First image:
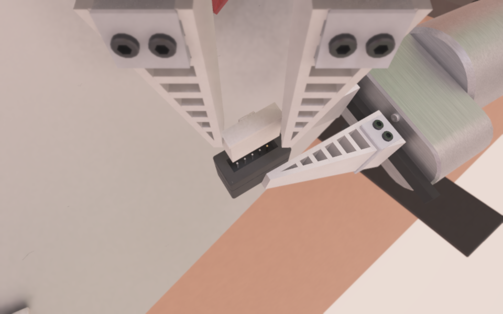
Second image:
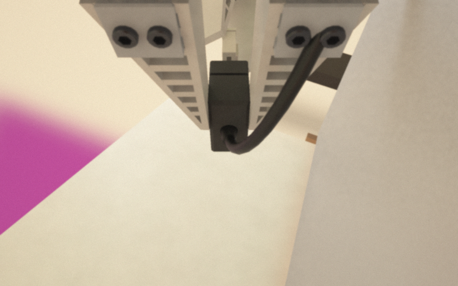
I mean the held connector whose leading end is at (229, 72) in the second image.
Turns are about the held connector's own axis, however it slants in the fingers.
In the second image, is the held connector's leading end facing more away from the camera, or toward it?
toward

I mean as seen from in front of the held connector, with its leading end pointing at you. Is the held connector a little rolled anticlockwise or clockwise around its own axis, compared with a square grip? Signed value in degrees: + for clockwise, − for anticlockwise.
32

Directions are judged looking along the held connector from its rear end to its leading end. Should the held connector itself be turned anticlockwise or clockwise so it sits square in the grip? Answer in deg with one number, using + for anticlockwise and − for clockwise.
-32
